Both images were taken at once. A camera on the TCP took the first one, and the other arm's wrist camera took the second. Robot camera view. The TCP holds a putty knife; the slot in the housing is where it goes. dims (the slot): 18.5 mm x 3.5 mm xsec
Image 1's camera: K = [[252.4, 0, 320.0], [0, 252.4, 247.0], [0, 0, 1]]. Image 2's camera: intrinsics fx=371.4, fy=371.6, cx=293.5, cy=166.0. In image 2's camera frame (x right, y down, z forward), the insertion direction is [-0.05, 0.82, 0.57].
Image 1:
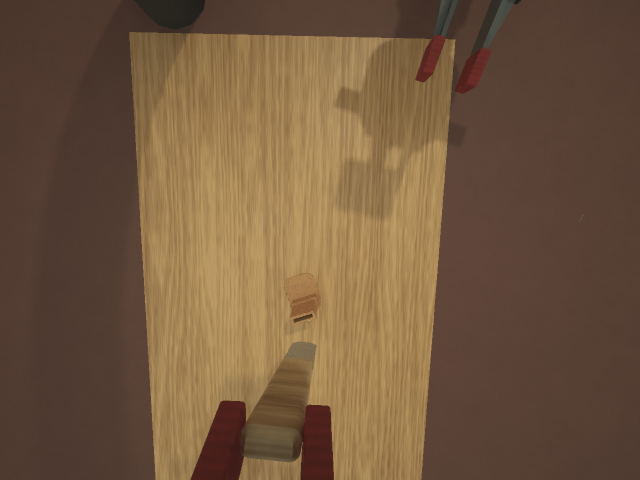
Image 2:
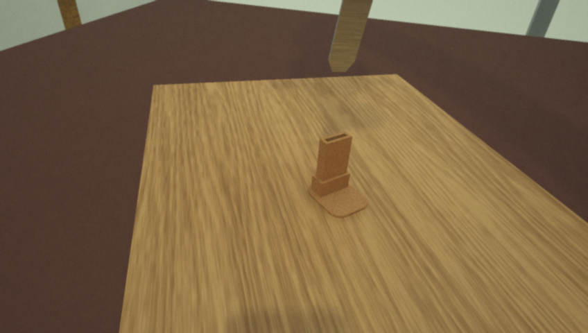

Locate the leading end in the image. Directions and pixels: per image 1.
[305, 342]
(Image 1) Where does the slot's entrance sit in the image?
[302, 318]
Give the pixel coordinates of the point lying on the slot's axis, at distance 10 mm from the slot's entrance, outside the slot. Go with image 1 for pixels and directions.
[302, 322]
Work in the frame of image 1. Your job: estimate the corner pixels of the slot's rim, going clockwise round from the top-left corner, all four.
[292, 319], [311, 313], [313, 317], [294, 323]
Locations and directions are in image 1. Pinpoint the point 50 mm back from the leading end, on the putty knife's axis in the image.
[298, 363]
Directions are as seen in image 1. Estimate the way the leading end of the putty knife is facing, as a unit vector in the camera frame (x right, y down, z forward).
[0.02, 0.15, 0.99]
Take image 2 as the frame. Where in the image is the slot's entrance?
[336, 137]
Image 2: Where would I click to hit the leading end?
[338, 71]
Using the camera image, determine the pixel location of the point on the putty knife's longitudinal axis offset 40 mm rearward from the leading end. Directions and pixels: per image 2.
[354, 11]
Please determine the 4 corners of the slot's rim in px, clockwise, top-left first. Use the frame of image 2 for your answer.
[324, 139], [344, 133], [347, 135], [327, 141]
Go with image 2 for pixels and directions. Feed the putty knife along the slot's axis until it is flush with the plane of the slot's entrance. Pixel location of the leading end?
[330, 139]
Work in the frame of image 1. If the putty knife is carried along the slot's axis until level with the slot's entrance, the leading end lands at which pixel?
[308, 316]
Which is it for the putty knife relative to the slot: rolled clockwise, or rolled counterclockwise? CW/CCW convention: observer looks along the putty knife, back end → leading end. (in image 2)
Clockwise
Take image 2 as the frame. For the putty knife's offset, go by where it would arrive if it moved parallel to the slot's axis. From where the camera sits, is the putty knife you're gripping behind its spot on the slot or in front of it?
In front
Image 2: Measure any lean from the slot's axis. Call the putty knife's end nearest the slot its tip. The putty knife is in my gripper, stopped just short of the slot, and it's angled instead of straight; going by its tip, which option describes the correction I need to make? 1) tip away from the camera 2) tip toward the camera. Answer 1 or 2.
2
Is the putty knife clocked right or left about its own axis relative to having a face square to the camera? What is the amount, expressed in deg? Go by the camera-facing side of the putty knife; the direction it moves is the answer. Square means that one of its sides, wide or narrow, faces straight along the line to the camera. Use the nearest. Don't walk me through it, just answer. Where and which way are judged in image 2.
Right, 22.5°
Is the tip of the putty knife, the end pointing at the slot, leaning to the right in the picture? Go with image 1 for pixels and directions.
Yes
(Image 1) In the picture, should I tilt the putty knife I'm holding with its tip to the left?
Yes
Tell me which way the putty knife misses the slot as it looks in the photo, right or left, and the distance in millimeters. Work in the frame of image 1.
Right, 5.1 millimeters
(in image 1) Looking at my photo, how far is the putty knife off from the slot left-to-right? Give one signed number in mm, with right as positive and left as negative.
+5.1 mm
